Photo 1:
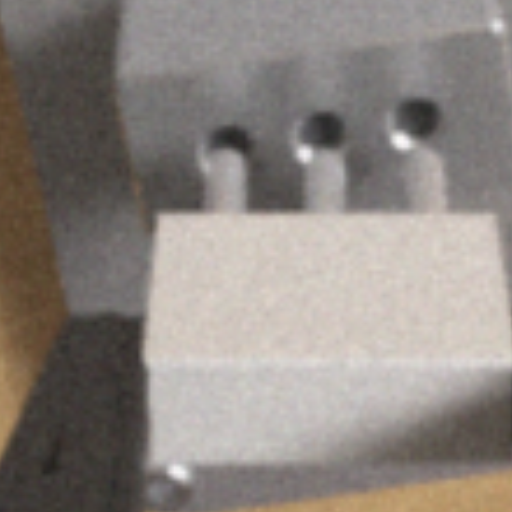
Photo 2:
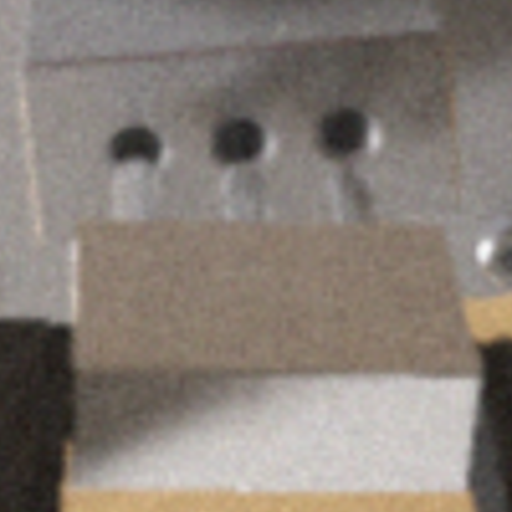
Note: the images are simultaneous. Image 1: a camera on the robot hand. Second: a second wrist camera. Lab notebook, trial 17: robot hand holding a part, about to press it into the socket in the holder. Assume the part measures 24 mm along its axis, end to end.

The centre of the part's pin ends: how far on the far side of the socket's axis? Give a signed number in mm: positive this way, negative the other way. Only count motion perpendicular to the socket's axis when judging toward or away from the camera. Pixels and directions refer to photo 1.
0
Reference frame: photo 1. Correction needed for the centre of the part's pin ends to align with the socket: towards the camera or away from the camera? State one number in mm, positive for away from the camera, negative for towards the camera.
0
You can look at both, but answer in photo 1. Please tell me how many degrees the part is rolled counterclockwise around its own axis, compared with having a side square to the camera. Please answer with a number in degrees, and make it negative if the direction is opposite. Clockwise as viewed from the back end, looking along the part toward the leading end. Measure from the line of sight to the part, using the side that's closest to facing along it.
-1
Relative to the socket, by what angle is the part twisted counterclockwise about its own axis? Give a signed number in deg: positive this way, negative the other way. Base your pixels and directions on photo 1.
-8
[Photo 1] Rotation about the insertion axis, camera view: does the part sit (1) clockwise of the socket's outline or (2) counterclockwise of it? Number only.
1
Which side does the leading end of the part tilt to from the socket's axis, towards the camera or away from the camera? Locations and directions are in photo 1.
Towards
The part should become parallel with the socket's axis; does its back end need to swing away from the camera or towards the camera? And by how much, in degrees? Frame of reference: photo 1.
Towards, 2 degrees
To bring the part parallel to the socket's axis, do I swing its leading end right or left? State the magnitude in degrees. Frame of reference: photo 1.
Left, 2 degrees
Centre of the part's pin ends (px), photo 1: (324, 165)
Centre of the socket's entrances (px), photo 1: (321, 137)
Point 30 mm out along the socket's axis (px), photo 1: (345, 430)
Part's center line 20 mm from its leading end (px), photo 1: (329, 364)
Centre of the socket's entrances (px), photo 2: (241, 144)
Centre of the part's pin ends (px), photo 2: (244, 180)
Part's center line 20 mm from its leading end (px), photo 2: (268, 381)
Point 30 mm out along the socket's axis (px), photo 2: (262, 467)
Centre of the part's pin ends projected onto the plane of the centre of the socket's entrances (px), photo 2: (241, 146)
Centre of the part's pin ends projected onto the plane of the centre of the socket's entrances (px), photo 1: (321, 135)
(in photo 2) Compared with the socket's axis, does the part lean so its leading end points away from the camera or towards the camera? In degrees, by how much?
Away, 2 degrees
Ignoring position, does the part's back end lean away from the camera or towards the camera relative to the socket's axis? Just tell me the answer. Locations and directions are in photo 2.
Towards
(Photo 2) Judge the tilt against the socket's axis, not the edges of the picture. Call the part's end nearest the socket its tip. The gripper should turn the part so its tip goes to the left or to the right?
So the tip goes to the right.
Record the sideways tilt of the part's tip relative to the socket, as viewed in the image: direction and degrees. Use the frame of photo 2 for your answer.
Left, 2°
